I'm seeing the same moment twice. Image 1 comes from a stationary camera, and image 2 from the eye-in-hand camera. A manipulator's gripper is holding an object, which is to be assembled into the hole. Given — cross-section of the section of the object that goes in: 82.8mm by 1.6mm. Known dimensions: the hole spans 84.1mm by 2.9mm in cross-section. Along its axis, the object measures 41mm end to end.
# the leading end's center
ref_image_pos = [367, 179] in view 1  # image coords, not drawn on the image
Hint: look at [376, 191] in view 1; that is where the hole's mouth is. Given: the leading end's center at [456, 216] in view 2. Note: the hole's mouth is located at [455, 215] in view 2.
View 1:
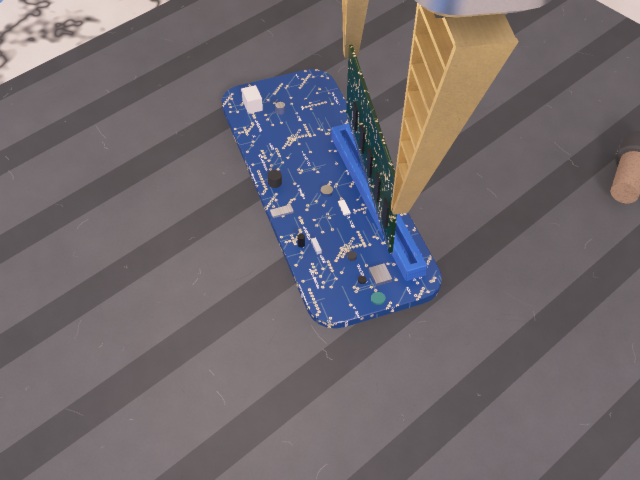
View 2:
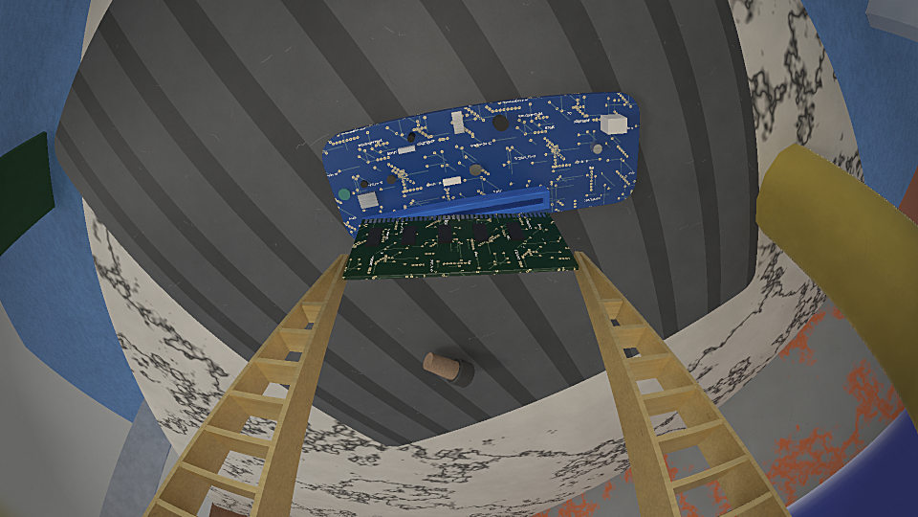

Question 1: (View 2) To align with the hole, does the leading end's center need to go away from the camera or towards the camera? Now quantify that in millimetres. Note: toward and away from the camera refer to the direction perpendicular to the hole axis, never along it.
Away, 4 mm
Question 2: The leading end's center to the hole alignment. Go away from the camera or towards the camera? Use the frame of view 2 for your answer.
Away
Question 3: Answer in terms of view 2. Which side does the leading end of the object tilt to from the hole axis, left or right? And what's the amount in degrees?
Right, 1 degree
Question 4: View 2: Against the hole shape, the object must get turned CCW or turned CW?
CCW
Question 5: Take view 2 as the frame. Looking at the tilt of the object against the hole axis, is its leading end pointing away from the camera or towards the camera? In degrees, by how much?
0 degrees
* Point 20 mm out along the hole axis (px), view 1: [378, 159]
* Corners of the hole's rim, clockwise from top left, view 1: [340, 130], [346, 129], [416, 259], [410, 261]
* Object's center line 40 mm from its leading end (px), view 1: [372, 111]
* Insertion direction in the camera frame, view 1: [0.00, 0.63, 0.77]
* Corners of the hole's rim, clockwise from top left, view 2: [369, 228], [541, 198], [542, 204], [371, 233]
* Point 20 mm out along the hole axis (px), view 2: [458, 238]
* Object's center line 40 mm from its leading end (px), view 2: [462, 273]
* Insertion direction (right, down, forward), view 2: [-0.08, -0.57, 0.82]
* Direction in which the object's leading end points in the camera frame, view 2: [-0.07, -0.57, 0.82]
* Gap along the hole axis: 9 mm
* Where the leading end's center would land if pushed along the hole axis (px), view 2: [455, 207]
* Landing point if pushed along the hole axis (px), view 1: [366, 192]
